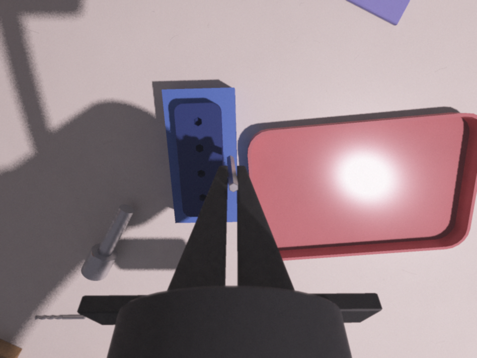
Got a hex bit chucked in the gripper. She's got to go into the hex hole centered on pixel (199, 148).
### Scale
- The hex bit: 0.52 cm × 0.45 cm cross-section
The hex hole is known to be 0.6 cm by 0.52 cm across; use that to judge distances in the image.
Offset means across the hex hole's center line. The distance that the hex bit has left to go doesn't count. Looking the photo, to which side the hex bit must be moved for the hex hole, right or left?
Left
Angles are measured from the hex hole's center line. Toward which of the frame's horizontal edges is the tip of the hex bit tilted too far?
Toward the top edge
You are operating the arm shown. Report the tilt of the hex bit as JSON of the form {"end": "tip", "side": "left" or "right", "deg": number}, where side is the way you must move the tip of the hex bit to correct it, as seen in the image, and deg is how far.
{"end": "tip", "side": "right", "deg": 4.5}
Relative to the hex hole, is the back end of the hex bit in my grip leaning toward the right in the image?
Yes
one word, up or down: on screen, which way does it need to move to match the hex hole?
up
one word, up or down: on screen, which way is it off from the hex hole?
down
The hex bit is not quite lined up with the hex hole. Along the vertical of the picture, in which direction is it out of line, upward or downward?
Downward
